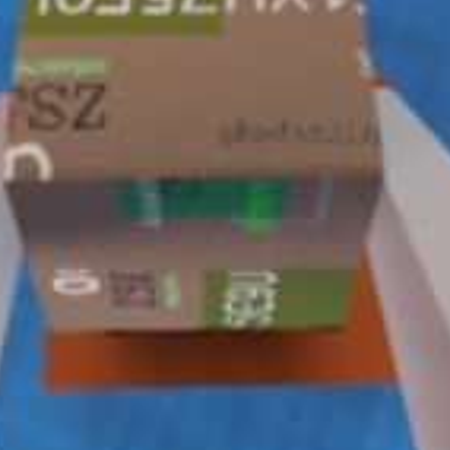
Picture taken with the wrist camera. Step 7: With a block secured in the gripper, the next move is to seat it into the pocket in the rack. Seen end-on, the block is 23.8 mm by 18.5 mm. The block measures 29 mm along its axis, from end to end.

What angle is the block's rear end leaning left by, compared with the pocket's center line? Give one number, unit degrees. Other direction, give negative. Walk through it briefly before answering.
Bottom at (194, 218)
20 mm back along its center line: (193, 107)
If it were straight, that would be at (186, 179)
The difference has a component of 6.7 px right
At about 13.81 px/mm, that's 6.7 / 13.81 = 0.5 mm
Its rear end leans asin(0.5 / 20) = 1° that way, so its bottom points left
Answer: -1

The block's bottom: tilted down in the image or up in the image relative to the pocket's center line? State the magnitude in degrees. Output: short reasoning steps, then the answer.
Bottom at (194, 218)
20 mm back along its center line: (193, 107)
If it were straight, that would be at (186, 179)
The difference has a component of 73.2 px up in the image
At about 14.19 px/mm, that's 73.2 / 14.19 = 5.2 mm
Its rear end leans asin(5.2 / 20) = 15° that way, so its bottom points down in the image
Answer: Down, 15°

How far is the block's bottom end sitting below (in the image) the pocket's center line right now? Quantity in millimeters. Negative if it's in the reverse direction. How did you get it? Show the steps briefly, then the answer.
Bottom at (194, 218), pocket at (221, 233)
Gap along the axis ≈ 32.6 mm
Pushed straight in, it lands at (203, 257)
Its miss has a component of 24.3 px down in the image
Scale that way ≈ 9.41 px/mm
Offset = 24.3 / 9.41 = 2.6 mm
Answer: 2.6
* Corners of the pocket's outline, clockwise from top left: (109, 143), (328, 138), (341, 331), (105, 335)
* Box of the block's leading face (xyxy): [55, 122, 336, 326]
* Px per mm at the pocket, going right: 8.8
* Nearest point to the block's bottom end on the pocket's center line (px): (217, 187)
